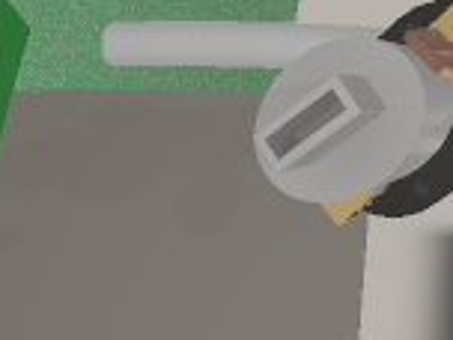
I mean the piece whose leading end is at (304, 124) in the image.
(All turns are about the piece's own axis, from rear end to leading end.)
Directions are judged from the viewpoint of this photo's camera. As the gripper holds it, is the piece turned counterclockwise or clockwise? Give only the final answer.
Clockwise

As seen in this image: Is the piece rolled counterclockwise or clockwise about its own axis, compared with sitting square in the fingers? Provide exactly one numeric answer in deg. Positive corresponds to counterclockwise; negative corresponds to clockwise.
-8

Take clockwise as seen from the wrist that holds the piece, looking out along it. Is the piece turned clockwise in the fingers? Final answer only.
No
